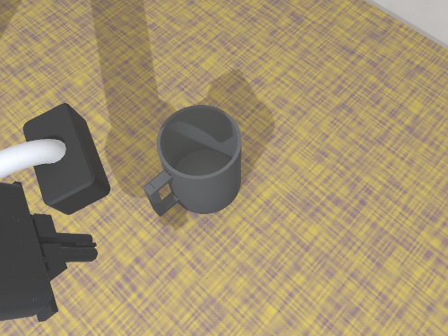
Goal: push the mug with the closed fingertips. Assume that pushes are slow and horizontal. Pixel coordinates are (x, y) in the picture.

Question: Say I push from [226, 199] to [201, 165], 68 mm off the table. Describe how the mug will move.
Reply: It slides along with almost no turn.
